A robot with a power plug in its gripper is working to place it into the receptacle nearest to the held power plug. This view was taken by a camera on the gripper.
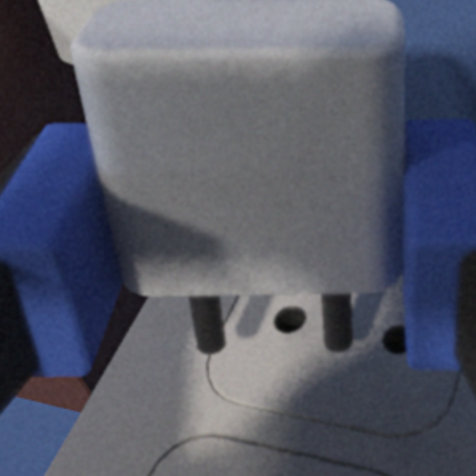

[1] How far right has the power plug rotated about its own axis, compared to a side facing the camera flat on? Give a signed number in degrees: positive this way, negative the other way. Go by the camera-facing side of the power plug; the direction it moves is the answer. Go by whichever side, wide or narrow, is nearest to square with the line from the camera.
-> -9.4
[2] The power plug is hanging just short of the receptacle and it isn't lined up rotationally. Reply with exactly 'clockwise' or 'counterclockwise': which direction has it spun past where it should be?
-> counterclockwise
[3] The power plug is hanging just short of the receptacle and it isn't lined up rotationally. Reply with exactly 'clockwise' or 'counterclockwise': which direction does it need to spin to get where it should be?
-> clockwise
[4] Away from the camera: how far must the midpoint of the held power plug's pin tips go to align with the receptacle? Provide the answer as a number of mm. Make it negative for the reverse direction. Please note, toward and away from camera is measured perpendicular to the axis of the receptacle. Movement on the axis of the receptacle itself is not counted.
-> 4.3
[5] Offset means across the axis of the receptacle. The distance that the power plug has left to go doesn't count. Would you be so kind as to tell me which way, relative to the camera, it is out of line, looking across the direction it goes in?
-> Toward the camera
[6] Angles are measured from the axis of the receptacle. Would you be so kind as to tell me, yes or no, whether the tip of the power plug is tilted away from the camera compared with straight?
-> No
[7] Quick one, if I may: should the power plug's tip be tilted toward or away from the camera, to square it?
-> Away
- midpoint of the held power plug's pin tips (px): [275, 345]
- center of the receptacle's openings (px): [343, 329]
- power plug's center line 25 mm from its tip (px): [261, 210]
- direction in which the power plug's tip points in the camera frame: [0.00, 0.84, 0.54]
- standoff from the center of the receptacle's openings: 8.1 mm
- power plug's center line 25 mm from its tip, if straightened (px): [233, 238]
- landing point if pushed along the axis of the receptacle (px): [286, 374]
